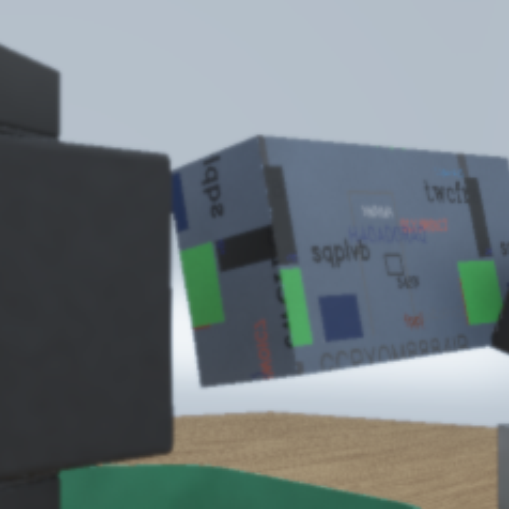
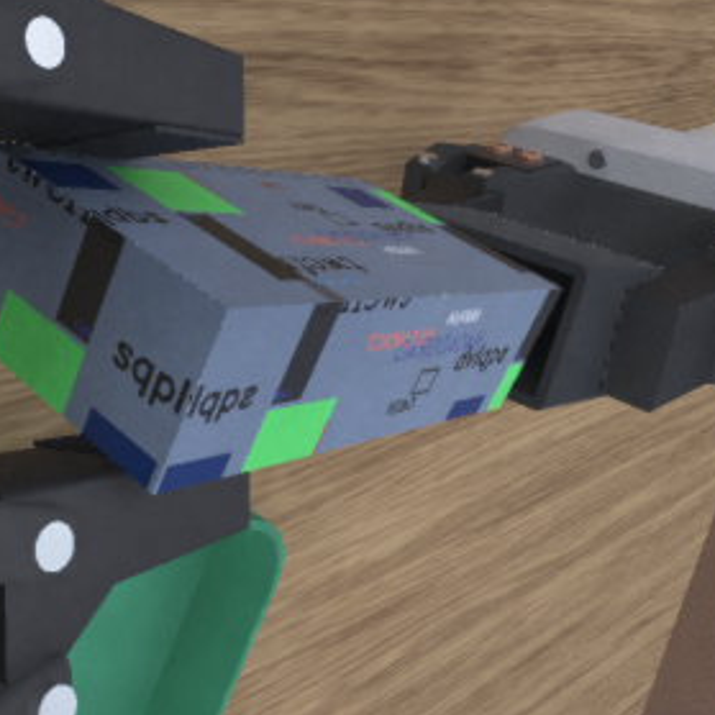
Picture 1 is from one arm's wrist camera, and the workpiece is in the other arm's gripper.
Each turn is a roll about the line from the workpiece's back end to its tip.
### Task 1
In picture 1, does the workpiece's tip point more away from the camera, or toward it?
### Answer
toward

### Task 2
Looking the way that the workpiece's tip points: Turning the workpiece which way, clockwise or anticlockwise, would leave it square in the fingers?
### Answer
anticlockwise
